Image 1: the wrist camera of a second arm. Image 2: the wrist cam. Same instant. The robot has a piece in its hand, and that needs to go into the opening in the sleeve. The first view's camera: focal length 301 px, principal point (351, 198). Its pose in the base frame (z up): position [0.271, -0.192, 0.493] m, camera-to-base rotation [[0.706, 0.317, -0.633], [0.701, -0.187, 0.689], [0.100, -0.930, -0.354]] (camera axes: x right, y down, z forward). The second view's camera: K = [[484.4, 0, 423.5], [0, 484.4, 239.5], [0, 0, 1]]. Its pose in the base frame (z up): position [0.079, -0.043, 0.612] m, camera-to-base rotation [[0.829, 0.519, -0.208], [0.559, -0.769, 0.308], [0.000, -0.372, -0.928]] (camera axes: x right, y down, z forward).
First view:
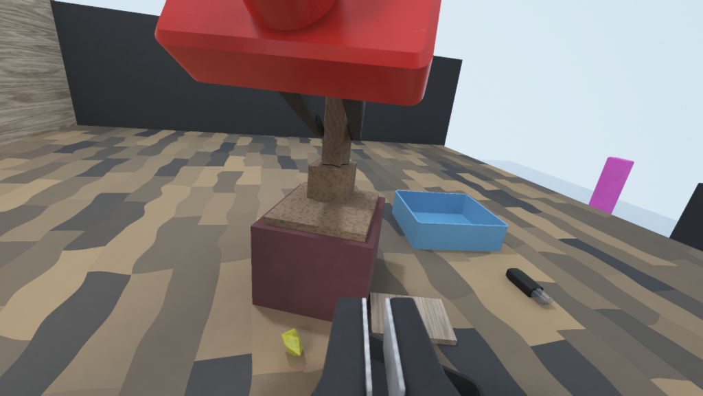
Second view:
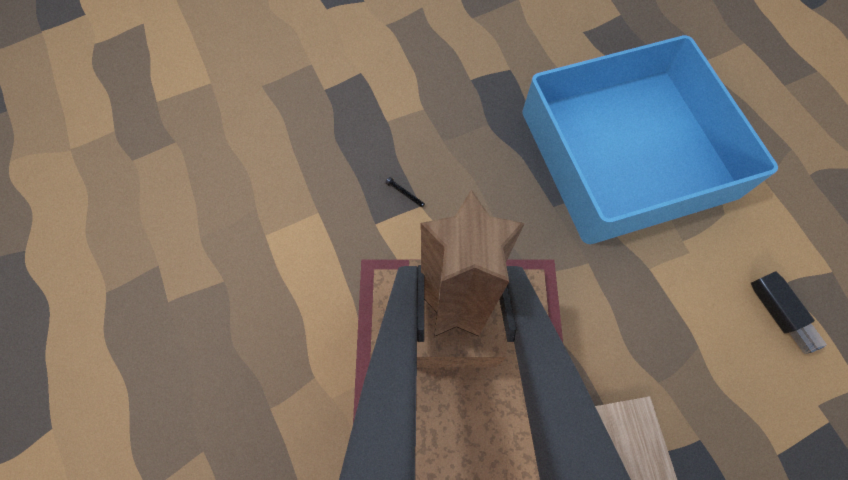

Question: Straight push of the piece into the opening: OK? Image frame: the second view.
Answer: Yes. It's lined up and straight, so guide it straight in.
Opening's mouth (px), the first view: (334, 163)
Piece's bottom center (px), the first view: (334, 163)
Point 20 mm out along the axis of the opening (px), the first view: (335, 143)
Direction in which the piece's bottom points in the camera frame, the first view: [-0.10, 0.93, 0.35]
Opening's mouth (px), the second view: (456, 306)
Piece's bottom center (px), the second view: (455, 306)
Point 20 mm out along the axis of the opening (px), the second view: (459, 293)
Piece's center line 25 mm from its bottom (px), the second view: (460, 289)
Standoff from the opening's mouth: 0 mm
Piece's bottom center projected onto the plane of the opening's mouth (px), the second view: (455, 306)
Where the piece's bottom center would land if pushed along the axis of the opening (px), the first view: (334, 163)
